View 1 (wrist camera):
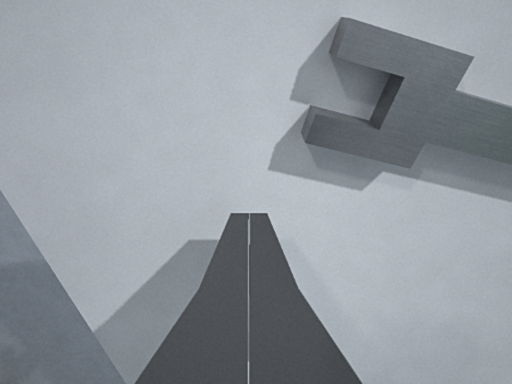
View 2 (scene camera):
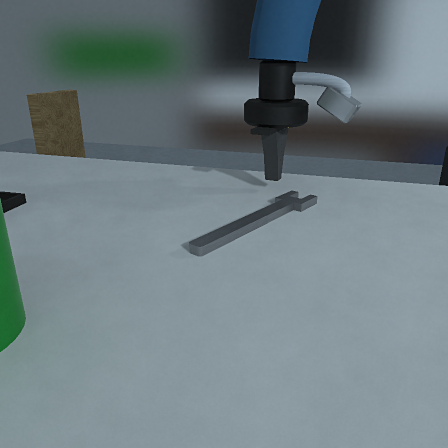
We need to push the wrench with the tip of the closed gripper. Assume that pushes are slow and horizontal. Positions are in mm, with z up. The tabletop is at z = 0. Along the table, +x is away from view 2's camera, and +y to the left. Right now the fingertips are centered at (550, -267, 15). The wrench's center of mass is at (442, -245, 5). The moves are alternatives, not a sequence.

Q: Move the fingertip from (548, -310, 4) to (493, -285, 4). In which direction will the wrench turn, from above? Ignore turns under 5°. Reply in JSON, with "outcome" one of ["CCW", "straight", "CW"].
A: {"outcome": "straight"}

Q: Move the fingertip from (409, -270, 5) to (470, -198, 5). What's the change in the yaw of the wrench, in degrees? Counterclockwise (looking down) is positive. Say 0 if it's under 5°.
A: -38

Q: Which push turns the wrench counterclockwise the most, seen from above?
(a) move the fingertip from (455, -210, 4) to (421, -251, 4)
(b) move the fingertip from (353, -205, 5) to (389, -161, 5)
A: (a)

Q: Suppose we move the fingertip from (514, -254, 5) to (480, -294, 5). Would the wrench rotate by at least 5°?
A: Yes

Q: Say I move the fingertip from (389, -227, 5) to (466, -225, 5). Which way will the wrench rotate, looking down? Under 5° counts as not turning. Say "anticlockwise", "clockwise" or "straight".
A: clockwise

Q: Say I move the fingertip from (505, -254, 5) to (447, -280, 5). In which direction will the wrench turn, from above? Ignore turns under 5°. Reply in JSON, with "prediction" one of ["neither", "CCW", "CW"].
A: {"prediction": "CW"}

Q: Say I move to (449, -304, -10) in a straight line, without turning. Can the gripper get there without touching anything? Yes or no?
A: No

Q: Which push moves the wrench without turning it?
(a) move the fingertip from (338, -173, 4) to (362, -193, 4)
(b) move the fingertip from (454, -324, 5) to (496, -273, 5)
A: (a)
